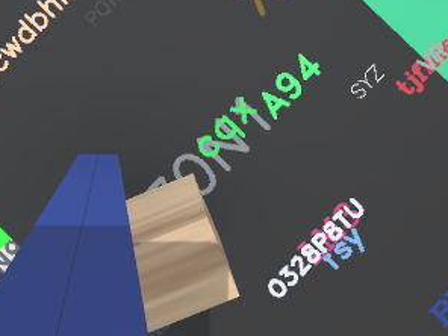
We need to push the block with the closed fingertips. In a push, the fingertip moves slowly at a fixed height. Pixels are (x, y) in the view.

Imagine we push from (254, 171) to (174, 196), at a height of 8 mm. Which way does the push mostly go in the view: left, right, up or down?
left

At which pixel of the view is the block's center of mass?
(157, 251)

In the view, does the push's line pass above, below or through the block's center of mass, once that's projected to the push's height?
Above it

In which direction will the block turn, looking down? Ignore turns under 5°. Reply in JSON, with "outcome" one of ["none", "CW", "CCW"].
{"outcome": "CCW"}
